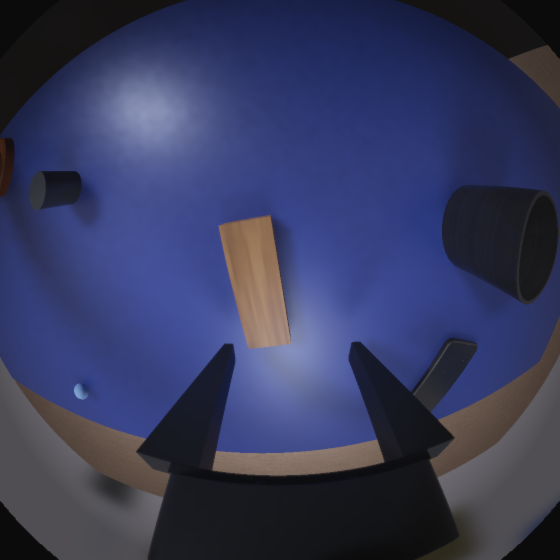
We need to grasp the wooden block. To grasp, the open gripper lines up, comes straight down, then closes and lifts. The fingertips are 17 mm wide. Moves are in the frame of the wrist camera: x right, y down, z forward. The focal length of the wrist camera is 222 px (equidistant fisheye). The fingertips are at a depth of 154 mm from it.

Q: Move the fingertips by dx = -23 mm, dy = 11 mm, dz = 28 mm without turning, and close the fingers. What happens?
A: The fingers miss it, and close on air.

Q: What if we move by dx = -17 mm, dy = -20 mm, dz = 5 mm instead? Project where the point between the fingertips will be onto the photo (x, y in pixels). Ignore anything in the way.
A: (269, 324)

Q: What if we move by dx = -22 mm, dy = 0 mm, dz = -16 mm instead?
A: (260, 360)

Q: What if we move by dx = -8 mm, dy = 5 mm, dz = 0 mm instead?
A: (281, 358)

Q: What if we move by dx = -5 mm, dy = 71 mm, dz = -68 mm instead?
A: (287, 493)

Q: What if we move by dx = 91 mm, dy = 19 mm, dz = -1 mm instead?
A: (402, 367)

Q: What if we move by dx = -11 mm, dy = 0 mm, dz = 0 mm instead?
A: (278, 352)
